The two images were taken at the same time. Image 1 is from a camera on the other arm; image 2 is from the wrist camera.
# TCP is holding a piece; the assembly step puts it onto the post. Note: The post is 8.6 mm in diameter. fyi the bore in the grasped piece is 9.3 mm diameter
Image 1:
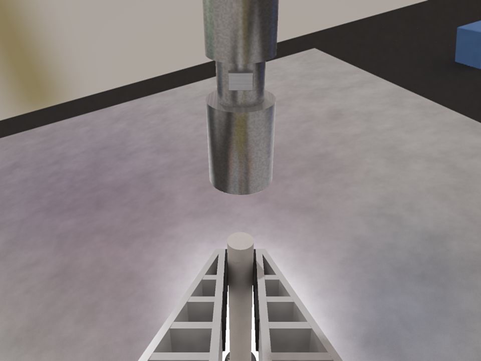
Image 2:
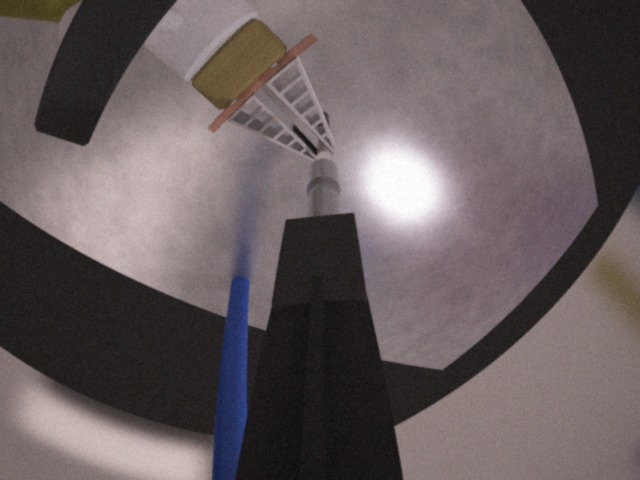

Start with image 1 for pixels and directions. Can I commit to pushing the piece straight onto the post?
Yes. It's lined up and straight, so slide it straight on.
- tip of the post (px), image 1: (240, 240)
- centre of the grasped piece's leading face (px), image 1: (240, 178)
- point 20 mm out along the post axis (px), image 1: (240, 188)
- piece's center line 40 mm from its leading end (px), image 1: (240, 35)
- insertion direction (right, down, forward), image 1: [0.00, 0.84, 0.54]
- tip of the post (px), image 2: (323, 157)
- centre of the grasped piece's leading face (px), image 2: (323, 171)
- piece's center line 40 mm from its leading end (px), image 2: (323, 207)
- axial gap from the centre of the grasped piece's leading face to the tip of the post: 23.8 mm
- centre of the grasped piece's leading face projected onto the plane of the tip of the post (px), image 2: (323, 156)
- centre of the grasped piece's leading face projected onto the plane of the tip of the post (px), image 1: (240, 241)
